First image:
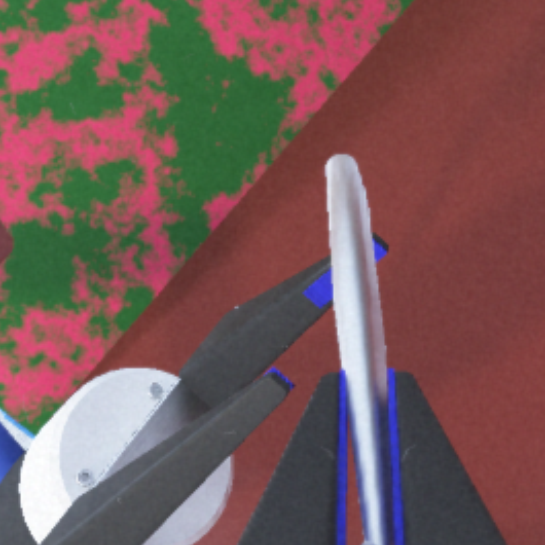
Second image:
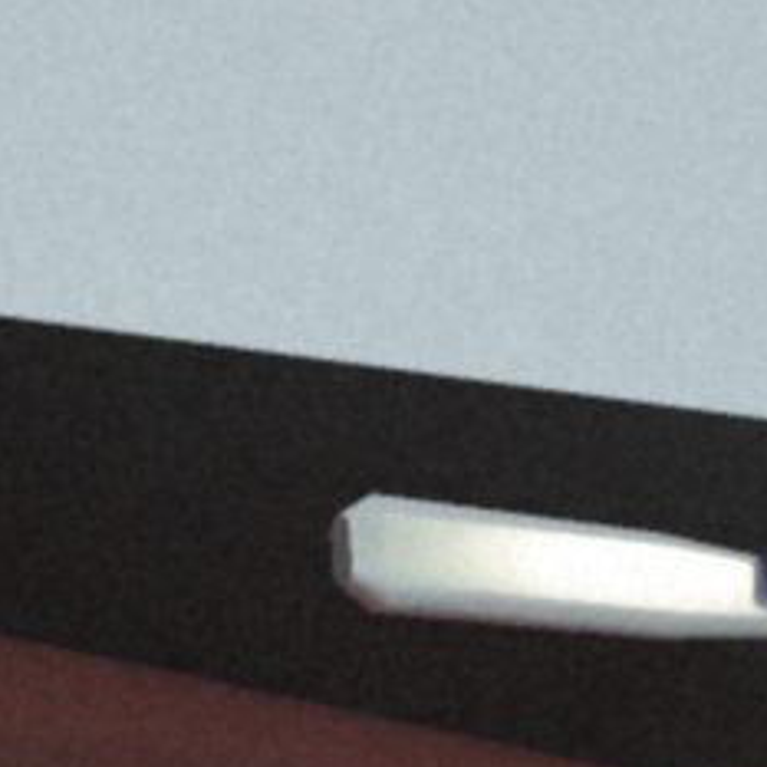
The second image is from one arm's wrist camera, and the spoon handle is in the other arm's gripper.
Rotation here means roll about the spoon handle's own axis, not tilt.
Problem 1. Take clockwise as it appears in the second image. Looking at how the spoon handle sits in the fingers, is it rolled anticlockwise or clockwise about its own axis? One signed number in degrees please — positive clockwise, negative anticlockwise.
15
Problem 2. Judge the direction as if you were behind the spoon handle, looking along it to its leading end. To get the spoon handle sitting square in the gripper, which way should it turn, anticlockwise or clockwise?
Clockwise
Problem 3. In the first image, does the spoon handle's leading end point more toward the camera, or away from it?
Away
